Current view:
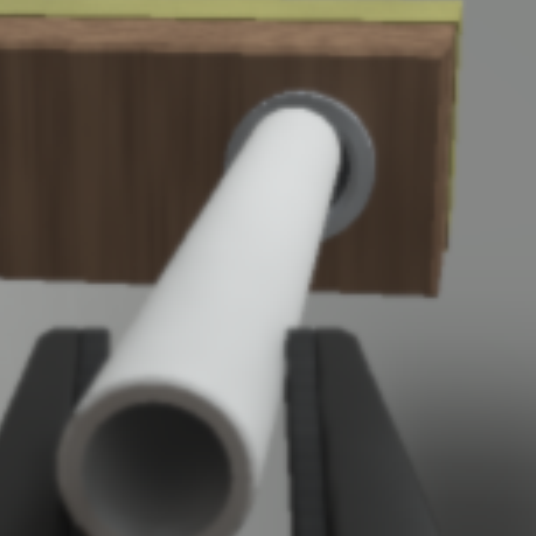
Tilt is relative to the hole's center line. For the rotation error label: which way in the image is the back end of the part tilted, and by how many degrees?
Right, 3°
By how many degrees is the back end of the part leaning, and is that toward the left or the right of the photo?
3°, toward the right.
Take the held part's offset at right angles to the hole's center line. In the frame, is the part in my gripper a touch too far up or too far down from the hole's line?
up
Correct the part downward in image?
Yes
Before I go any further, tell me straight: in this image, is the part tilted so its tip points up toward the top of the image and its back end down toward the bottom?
No
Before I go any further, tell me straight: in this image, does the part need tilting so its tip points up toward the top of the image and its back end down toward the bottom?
Yes
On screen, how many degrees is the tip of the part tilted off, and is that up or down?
2°, down
